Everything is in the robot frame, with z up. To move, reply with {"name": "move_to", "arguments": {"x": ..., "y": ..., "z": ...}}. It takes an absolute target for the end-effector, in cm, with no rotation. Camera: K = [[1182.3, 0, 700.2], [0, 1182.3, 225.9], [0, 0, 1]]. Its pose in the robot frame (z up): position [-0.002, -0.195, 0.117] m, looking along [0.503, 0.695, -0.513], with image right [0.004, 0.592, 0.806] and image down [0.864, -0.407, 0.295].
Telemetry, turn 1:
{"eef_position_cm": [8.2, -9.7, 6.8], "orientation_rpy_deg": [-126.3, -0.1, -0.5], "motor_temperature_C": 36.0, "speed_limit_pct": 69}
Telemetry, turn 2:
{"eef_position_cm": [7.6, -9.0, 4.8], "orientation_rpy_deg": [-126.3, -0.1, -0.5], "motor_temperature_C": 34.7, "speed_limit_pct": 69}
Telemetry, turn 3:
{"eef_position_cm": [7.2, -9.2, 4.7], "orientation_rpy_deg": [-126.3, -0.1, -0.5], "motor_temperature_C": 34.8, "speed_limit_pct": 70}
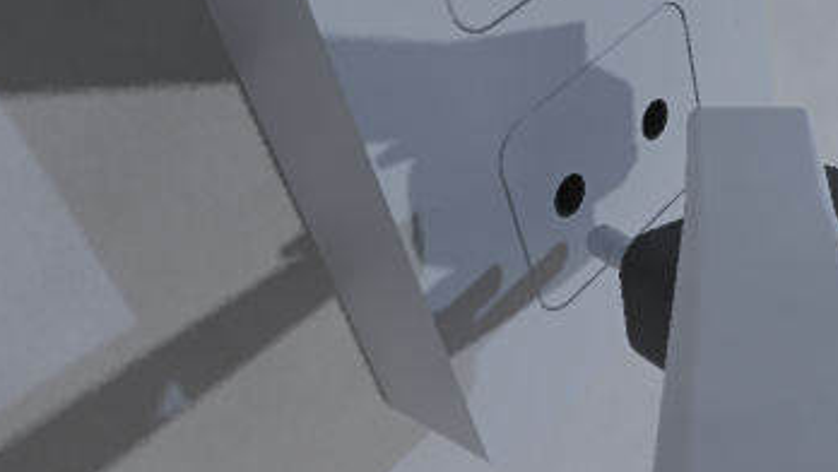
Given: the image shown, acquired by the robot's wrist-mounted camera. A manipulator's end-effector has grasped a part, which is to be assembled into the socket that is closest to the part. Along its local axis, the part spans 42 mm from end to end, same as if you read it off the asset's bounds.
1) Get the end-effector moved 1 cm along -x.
{"name": "move_to", "arguments": {"x": 6.2, "y": -9.2, "z": 4.7}}
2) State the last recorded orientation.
[-126.3, -0.1, -0.5]
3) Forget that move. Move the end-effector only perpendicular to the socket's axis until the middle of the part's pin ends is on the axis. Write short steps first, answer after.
Now at [7.2, -9.2, 4.7]
Move by [-0.3, 0.5, 0.0]
x: 7.2 - 0.3 = 6.9
y: -9.2 + 0.5 = -8.7
z: 4.7 + 0.0 = 4.7
Answer: {"name": "move_to", "arguments": {"x": 6.9, "y": -8.7, "z": 4.7}}
